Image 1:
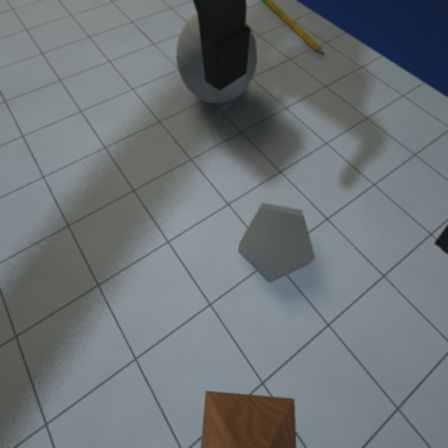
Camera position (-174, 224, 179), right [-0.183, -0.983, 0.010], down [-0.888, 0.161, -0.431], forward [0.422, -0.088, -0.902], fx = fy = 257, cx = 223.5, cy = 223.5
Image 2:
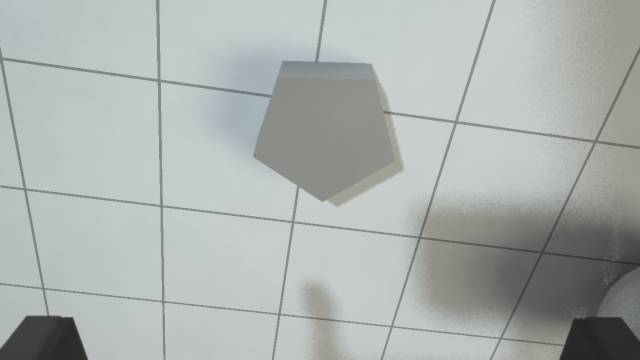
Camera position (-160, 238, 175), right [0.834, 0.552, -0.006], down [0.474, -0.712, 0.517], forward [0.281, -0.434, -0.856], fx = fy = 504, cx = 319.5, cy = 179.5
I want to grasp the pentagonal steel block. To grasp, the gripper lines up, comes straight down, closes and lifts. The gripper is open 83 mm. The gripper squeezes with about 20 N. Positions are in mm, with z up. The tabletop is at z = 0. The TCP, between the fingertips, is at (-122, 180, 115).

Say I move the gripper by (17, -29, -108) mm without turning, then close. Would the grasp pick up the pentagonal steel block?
No.

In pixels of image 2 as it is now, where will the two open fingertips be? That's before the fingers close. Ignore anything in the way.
(211, 182) and (423, 183)

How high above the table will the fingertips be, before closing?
7 mm
